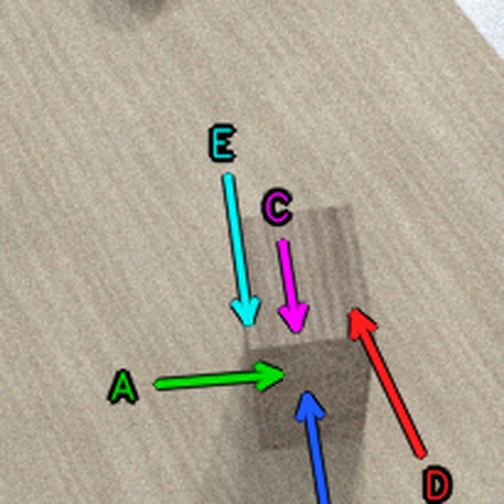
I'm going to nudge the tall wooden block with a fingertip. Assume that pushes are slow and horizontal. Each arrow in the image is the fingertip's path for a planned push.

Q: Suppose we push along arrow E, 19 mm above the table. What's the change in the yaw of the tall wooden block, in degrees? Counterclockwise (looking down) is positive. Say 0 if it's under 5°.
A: 26
